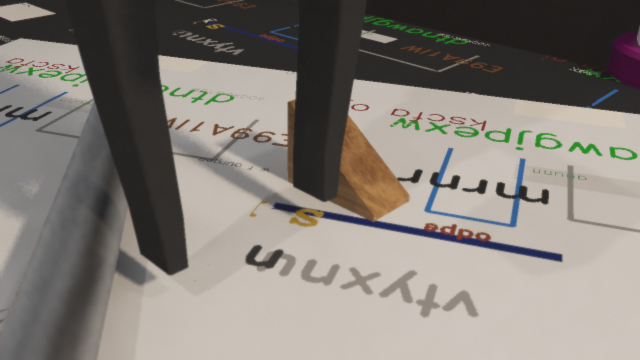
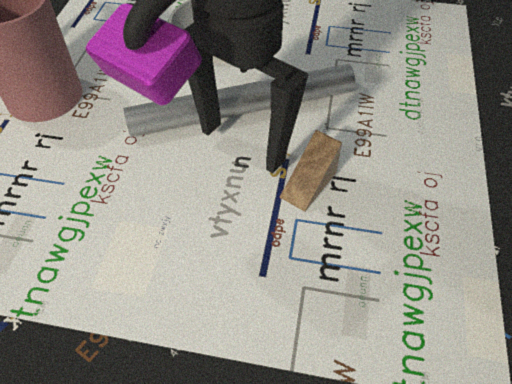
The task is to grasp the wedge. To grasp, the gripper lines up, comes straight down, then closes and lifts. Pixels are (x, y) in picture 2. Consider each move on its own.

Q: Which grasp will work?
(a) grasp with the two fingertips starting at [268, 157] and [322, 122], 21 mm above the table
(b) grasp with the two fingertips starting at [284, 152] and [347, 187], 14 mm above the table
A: (b)

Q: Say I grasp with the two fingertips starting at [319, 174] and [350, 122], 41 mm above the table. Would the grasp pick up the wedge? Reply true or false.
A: false

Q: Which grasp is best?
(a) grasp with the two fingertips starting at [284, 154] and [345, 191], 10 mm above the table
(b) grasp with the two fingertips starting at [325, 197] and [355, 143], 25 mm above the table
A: (a)
